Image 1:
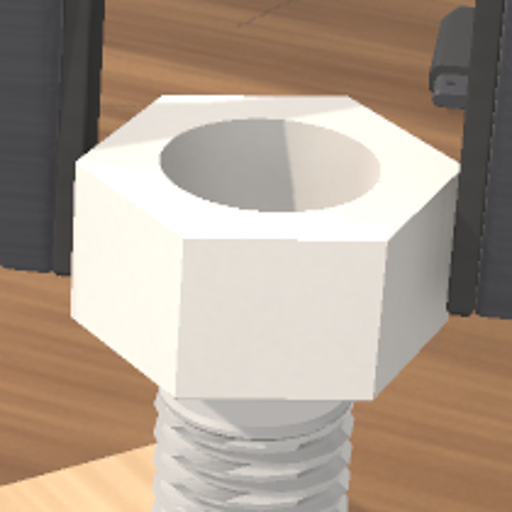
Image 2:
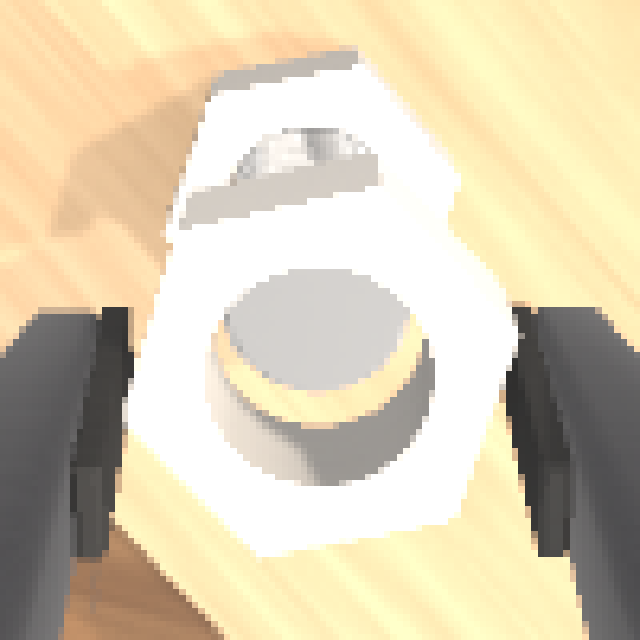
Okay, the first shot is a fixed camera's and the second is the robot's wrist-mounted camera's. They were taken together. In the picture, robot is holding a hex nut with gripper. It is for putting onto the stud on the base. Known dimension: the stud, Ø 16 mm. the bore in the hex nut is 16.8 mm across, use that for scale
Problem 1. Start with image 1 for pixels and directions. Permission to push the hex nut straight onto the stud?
Yes. It's lined up and straight, so push it straight on.
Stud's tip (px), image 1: [255, 381]
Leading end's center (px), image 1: [259, 321]
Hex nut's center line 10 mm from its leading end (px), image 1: [267, 206]
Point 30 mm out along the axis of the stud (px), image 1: [273, 27]
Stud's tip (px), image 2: [317, 304]
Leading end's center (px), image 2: [318, 324]
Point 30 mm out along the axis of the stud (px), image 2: [324, 428]
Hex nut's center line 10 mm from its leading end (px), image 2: [318, 362]
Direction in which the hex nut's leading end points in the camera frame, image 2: [0.03, -0.26, 0.96]
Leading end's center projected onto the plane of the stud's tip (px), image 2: [317, 306]
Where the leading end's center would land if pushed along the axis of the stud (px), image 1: [256, 380]

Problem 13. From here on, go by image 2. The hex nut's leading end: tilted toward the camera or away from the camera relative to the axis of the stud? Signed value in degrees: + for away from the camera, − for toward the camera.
0
